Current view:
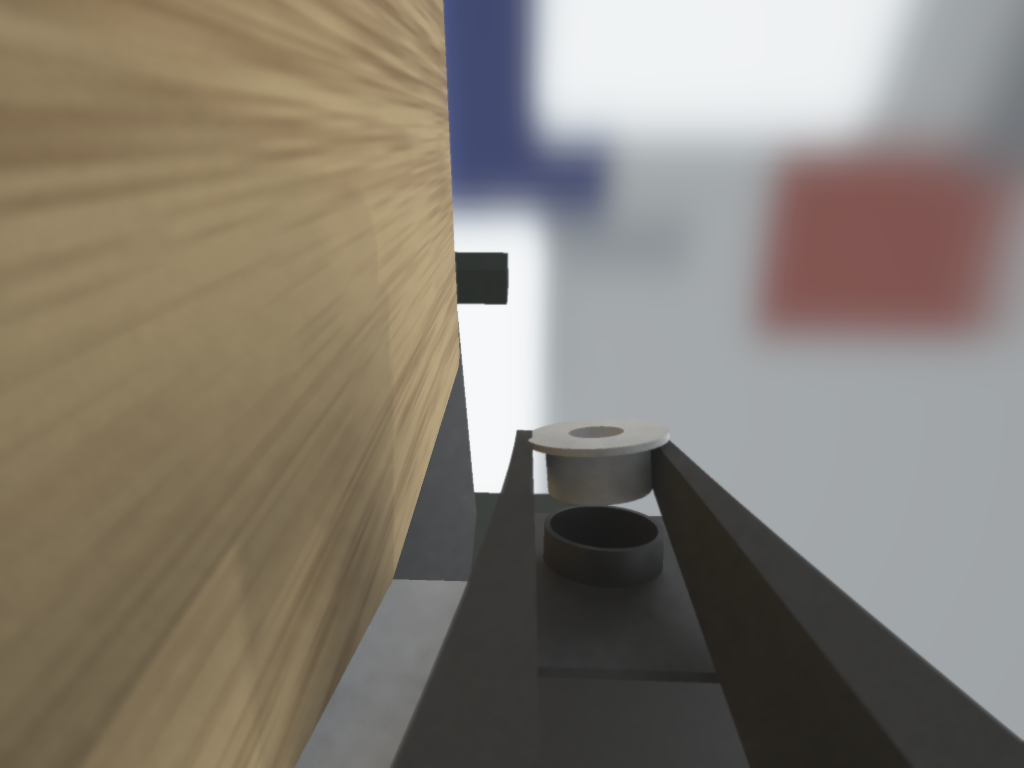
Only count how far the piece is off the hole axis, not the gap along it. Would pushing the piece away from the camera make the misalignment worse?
Yes
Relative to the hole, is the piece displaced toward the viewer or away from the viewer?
Away from the viewer
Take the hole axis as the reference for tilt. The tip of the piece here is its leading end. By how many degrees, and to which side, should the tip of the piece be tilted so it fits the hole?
5° to the left
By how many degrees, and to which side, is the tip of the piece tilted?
5° to the right
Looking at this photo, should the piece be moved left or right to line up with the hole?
It should be moved right.
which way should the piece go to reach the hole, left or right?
right
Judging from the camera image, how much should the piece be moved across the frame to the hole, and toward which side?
1.5 mm toward the right
